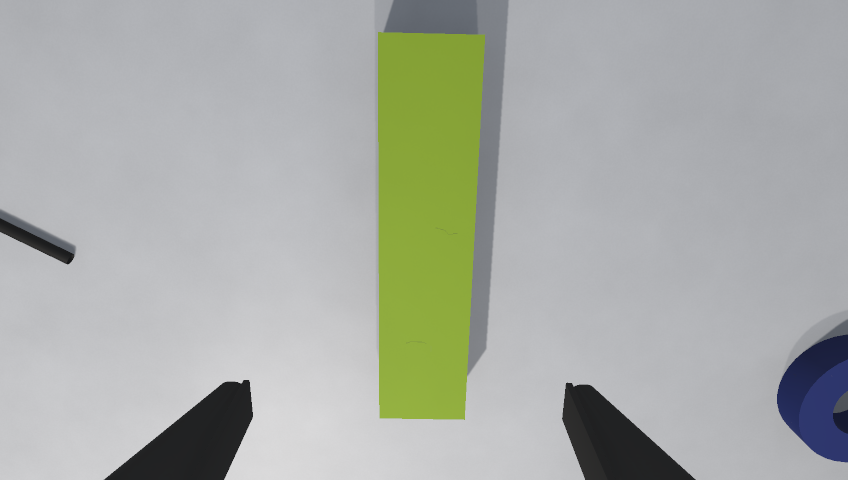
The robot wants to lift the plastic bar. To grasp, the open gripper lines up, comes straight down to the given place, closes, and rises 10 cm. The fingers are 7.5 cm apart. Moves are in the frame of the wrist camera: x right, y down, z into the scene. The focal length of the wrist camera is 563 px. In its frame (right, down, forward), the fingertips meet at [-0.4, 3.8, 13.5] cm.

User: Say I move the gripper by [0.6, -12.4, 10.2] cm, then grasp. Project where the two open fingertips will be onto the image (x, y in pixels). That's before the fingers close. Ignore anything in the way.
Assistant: [339, 36] and [517, 38]

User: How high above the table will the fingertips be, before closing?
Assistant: 1.5 cm

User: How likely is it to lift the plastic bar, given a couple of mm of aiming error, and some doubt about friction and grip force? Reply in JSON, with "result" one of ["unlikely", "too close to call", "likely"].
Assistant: {"result": "likely"}

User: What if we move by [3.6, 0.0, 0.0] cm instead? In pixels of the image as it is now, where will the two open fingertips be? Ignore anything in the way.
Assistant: [401, 398] and [712, 400]

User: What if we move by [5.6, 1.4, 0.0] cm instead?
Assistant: [483, 455] and [794, 458]

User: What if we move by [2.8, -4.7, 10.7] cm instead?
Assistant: [392, 219] and [566, 221]
